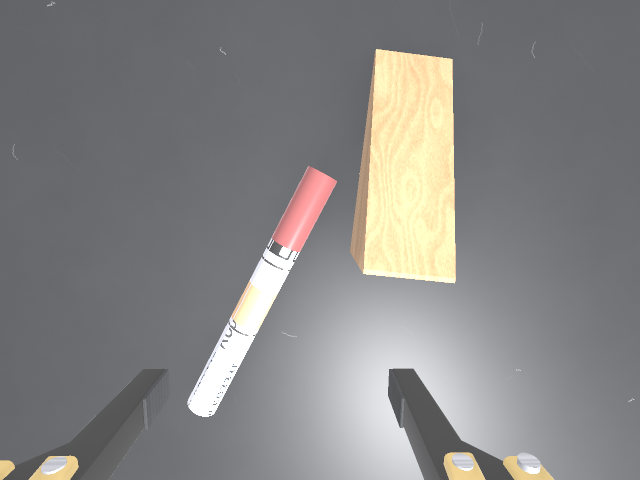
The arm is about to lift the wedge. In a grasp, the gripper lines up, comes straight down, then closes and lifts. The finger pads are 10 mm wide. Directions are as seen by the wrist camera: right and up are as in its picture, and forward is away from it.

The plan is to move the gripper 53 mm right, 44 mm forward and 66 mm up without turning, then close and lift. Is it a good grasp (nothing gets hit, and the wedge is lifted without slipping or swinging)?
Yes
